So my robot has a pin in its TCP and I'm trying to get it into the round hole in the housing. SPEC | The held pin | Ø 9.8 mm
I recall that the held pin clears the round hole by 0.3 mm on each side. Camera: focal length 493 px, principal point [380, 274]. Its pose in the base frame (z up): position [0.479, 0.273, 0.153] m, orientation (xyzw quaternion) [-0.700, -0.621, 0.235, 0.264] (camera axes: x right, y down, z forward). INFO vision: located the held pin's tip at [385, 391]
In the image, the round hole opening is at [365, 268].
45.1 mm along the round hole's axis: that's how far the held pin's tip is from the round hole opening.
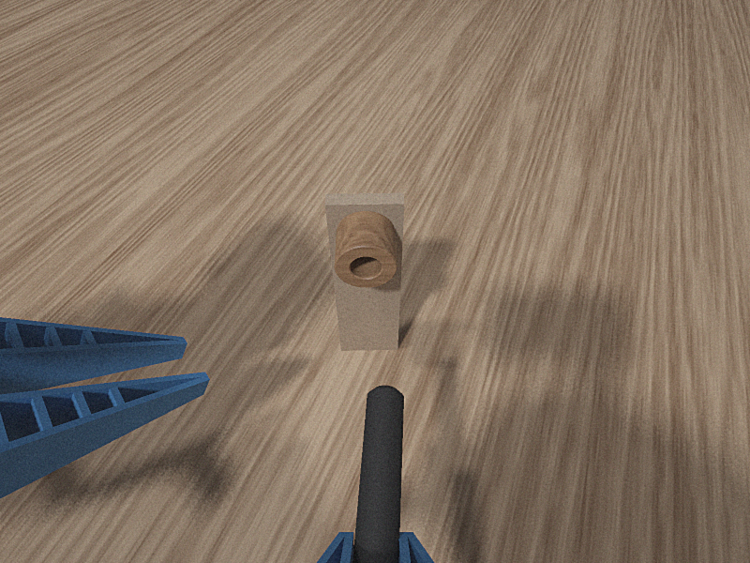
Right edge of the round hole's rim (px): [381, 268]
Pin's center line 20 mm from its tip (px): [381, 467]
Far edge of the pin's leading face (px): [385, 396]
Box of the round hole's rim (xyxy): [350, 257, 381, 278]
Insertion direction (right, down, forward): [-0.02, -0.75, 0.66]
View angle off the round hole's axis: 48°
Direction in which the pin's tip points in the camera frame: [0.06, -0.75, 0.66]
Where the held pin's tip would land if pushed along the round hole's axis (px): [381, 265]
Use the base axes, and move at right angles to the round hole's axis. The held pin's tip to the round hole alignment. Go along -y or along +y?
-y
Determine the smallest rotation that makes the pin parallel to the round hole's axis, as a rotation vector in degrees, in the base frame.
[0, 0, 5]
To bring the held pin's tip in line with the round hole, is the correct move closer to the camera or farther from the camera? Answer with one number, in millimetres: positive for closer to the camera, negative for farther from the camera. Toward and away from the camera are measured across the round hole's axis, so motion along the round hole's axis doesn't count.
-1.4
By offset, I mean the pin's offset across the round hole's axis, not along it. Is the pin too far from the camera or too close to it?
Too close to the camera, by 1.4 mm.
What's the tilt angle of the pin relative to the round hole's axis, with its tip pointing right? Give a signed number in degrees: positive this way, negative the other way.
5
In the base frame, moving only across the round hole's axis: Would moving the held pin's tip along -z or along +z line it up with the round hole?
-z
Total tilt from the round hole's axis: 5°
